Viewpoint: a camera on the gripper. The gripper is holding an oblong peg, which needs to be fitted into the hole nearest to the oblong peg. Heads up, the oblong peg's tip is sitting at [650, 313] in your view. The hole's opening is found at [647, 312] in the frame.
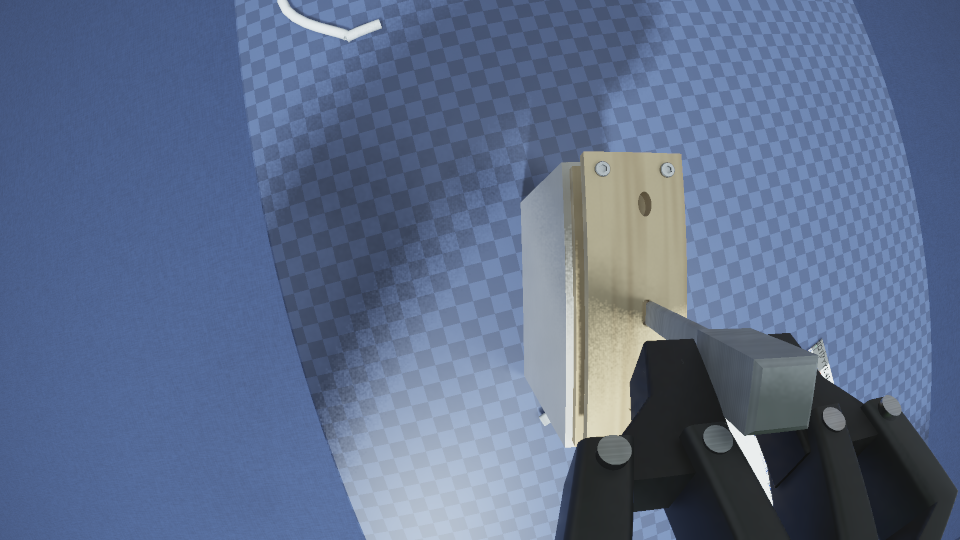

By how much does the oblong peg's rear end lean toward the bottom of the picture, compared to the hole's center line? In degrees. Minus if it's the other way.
3

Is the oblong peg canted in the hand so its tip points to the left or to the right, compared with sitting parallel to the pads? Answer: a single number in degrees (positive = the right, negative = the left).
7

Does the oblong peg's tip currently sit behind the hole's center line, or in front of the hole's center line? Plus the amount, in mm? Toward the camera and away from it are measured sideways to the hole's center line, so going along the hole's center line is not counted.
0.0 mm

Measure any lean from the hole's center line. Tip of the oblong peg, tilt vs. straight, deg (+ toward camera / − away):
-4°

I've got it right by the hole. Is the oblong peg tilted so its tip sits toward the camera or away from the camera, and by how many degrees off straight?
Tip away from the camera, 4°

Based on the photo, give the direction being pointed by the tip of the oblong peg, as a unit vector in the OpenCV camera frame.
[0.12, -0.05, 0.99]

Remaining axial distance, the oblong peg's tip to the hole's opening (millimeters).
2.8 mm

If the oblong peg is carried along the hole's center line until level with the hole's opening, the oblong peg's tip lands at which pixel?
[647, 312]

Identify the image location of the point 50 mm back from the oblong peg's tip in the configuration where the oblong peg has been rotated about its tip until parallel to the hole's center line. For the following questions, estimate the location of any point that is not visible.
[727, 340]

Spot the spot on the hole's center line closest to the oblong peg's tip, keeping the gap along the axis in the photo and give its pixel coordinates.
[650, 313]
